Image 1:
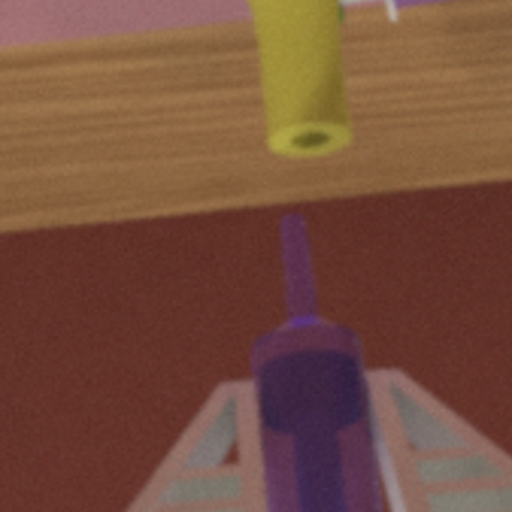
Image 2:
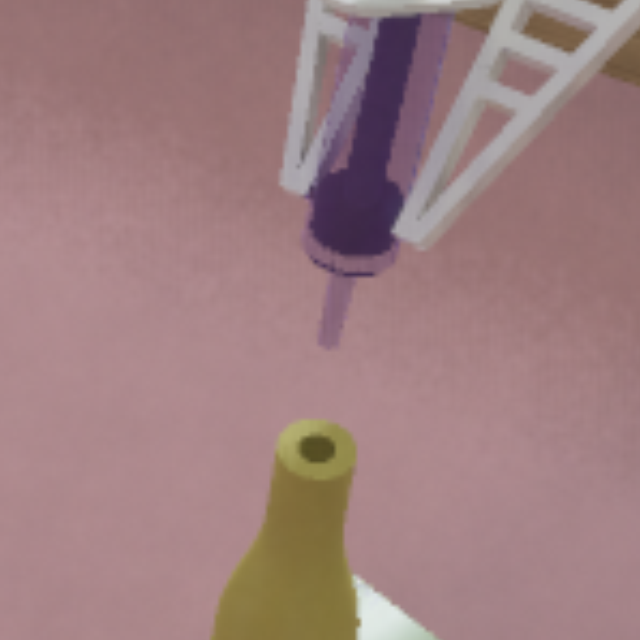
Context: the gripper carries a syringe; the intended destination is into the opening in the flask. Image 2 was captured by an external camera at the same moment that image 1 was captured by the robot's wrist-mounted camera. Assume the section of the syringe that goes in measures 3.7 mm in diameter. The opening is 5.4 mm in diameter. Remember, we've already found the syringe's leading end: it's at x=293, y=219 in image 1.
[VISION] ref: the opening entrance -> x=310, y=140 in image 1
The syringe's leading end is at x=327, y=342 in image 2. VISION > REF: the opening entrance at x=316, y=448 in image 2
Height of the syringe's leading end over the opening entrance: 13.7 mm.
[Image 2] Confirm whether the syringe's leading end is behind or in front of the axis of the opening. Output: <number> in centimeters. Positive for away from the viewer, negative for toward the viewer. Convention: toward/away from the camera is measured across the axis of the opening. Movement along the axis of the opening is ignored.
+0.78
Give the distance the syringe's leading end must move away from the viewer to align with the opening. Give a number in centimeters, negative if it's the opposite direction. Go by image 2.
-0.78
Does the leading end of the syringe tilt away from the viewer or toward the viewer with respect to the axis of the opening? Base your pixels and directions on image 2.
Toward
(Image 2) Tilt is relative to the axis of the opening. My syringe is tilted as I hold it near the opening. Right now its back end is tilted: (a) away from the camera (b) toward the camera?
a
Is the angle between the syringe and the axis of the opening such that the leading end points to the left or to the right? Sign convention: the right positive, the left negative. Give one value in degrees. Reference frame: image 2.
-2
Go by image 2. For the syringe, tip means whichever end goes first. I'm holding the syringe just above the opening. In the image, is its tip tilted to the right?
No
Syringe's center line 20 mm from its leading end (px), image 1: x=308, y=369
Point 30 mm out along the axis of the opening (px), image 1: x=334, y=357
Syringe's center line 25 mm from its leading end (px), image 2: x=359, y=200
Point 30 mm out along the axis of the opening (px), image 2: x=341, y=301
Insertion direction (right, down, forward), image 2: [0.03, 0.61, 0.79]
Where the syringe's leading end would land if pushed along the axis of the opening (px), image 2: x=316, y=407
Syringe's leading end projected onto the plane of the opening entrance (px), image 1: x=283, y=121
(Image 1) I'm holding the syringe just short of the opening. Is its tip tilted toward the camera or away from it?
Away from the camera.
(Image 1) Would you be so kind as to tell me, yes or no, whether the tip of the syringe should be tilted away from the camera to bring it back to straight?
No
